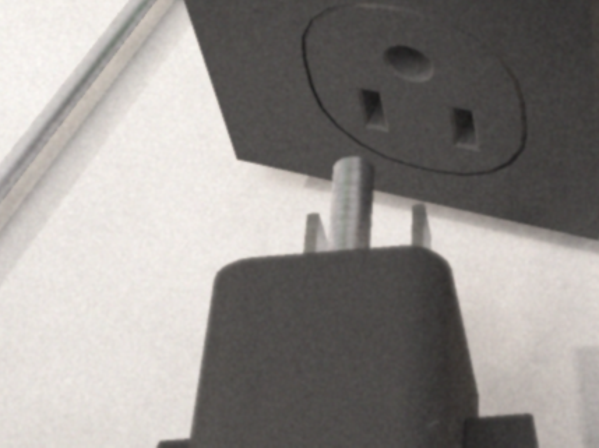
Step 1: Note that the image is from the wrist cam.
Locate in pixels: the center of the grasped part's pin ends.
(363, 196)
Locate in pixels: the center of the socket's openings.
(413, 94)
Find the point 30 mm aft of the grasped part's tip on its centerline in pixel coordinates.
(348, 435)
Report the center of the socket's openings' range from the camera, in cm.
17.6 cm
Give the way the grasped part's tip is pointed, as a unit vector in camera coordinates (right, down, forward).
[-0.03, -0.68, 0.73]
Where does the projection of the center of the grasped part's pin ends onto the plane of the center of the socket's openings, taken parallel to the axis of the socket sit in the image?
(412, 90)
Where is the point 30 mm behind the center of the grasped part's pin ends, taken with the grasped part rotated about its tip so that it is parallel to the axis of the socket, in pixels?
(256, 428)
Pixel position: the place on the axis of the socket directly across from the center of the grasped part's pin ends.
(364, 200)
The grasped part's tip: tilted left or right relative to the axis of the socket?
left
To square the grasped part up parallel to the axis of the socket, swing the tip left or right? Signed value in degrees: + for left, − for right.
-17
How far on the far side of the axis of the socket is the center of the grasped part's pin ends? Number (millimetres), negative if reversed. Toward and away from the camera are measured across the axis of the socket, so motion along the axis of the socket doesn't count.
-0.7
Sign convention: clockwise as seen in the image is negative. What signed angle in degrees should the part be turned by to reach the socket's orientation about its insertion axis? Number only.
-2
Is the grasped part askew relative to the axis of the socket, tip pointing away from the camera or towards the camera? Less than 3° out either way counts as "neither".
away
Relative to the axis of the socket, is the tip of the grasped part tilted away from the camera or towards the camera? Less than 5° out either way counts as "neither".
away
